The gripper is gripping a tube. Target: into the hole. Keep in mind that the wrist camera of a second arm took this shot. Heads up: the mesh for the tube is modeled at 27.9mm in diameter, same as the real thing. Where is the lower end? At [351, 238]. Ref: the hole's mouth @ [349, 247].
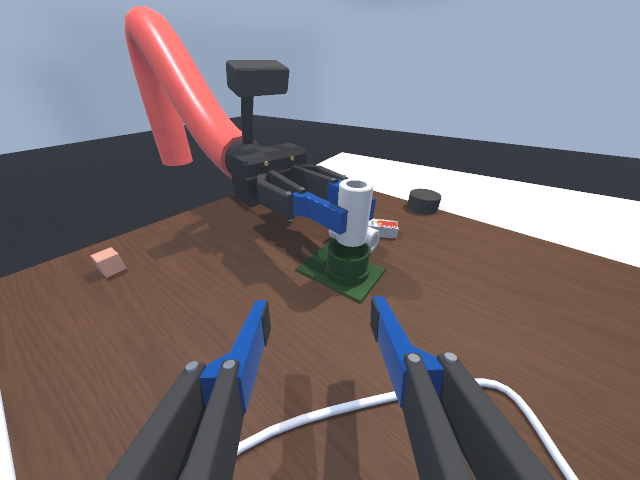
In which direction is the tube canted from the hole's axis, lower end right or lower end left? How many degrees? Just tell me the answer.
0°
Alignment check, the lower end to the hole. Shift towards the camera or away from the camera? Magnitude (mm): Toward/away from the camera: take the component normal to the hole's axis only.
Towards, 1 mm
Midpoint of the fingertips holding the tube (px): [358, 216]
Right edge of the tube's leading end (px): [366, 239]
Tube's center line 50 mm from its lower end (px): [356, 187]
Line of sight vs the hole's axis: 55°
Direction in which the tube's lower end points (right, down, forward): [-0.01, 0.83, 0.56]
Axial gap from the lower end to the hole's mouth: 10 mm
